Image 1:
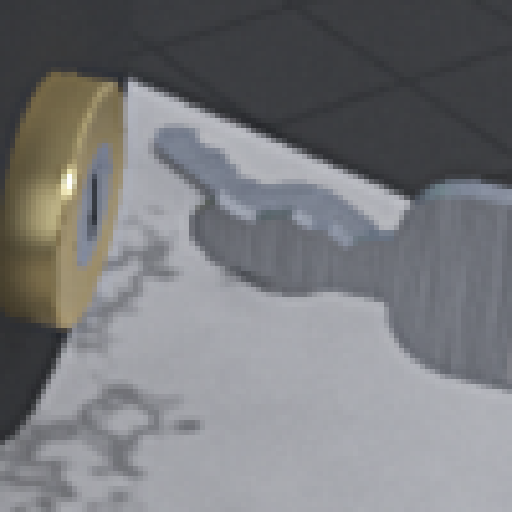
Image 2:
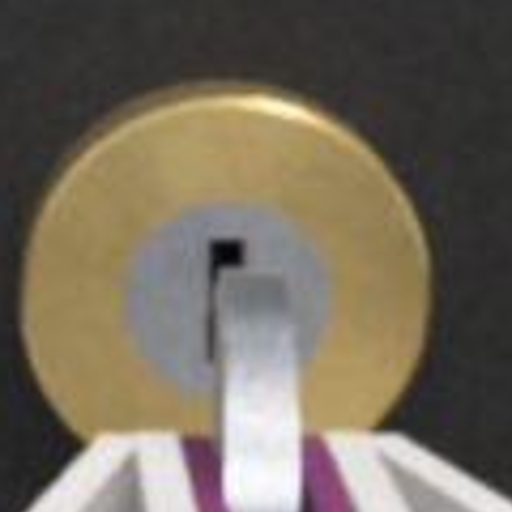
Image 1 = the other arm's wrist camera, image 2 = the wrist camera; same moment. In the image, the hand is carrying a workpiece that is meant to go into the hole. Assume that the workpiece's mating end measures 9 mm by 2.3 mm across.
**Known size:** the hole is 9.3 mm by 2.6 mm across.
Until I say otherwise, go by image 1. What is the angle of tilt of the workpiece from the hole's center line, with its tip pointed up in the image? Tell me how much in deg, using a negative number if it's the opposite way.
+1
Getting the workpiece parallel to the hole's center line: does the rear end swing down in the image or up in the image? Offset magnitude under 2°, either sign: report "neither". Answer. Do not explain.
neither
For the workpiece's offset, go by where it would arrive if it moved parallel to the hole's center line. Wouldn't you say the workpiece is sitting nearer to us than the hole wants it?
Yes
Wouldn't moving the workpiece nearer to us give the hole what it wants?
No
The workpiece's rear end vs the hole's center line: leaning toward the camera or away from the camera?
Toward
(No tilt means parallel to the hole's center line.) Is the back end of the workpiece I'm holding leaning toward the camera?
Yes.
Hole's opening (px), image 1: (93, 206)
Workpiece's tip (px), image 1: (192, 221)
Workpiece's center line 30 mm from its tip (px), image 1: (442, 277)
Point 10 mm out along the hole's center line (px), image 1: (175, 221)
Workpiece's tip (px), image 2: (231, 336)
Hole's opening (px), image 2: (226, 300)
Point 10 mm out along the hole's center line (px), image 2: (238, 340)
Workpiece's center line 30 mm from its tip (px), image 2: (246, 485)
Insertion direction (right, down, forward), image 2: [-0.01, -0.18, 0.98]
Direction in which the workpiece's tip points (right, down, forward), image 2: [0.05, -0.16, 0.99]
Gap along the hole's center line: 12 mm
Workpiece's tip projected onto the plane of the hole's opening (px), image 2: (217, 288)
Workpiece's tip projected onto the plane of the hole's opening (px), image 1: (92, 202)
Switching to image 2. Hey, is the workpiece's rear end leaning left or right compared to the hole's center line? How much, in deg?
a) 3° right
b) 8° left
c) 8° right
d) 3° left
d
